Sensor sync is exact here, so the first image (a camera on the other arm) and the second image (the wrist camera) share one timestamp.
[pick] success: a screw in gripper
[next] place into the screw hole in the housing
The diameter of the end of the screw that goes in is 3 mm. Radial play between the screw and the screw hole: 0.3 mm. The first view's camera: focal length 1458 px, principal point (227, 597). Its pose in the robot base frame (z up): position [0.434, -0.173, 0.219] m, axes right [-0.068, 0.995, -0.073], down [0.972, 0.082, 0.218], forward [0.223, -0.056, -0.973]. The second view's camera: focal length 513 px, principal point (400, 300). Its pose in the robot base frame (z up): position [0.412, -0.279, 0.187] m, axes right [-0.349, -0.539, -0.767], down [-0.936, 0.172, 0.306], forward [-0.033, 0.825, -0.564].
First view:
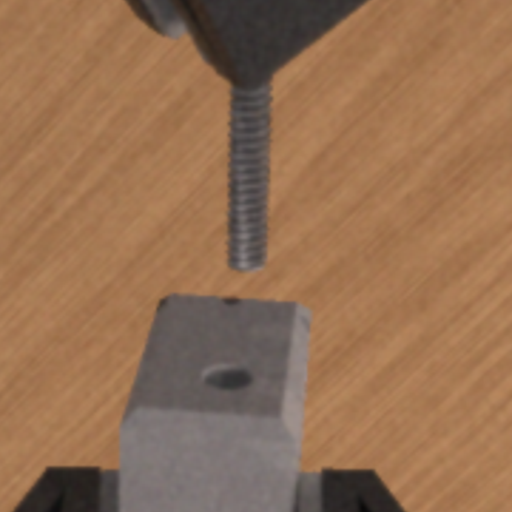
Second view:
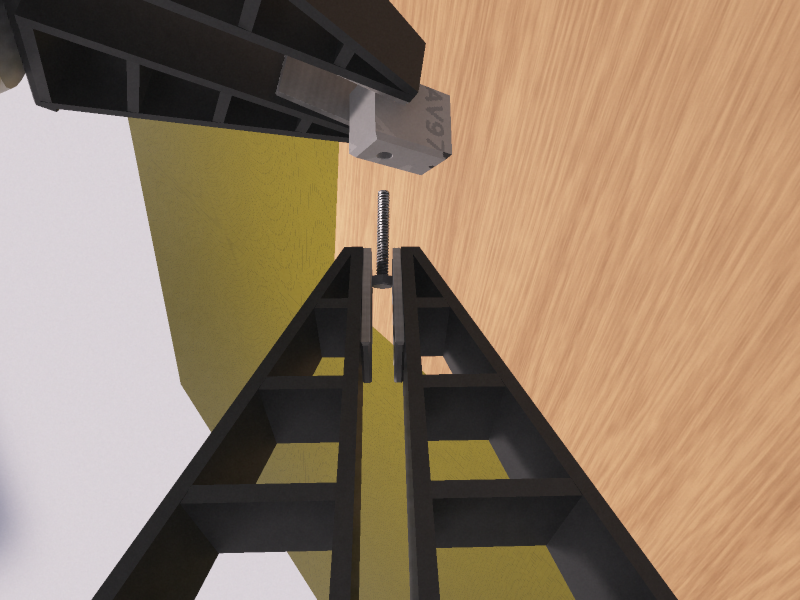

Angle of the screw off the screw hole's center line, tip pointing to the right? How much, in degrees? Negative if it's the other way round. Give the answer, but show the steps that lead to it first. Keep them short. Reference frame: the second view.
Tip at (383, 192)
20 mm back along its center line: (382, 271)
If it were straight, that would be at (384, 272)
The difference has a component of 2.0 px to the left
At about 4.27 px/mm, that's 2.0 / 4.27 = 0.5 mm
Its tail end leans asin(0.5 / 20) = 1° that way, so its tip points to the right
Answer: 1
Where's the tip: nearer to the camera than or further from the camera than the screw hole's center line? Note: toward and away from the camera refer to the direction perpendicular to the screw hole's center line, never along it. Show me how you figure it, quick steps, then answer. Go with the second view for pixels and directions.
The second view: tip at (383, 192), screw hole at (384, 155)
The first view: tip at (246, 264), screw hole at (228, 376)
Let g be the gap along the axis, d the offset away from the second view's camera, and s the offset to the right in the second view
s ≈ -0.3 mm
In the second view it looks 8.5 mm out along the axis: 0.89 g + 0.45 d = 8.5
In the first view it looks 1.0 mm across the axis (right is positive): 0.89 d - 0.45 s = 1.0
Solving: g = 9.1 mm, d = 1.0 mm
Answer: Further
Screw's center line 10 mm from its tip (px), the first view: (249, 126)
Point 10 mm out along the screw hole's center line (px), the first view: (233, 251)
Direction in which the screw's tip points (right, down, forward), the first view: [-0.01, 0.78, 0.62]
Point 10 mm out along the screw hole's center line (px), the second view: (385, 194)
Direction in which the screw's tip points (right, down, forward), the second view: [0.01, -0.97, 0.23]
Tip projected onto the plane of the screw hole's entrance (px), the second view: (383, 157)
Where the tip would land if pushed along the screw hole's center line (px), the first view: (241, 376)
